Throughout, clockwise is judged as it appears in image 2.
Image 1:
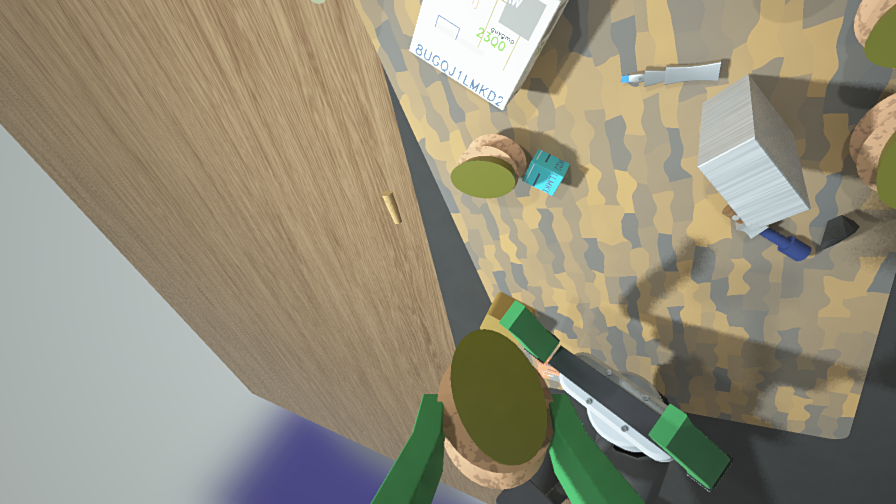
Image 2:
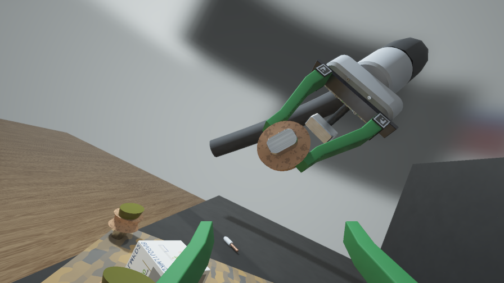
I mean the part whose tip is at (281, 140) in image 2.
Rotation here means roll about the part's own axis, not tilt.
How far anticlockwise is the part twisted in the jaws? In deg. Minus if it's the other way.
-13
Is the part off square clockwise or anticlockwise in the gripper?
Clockwise
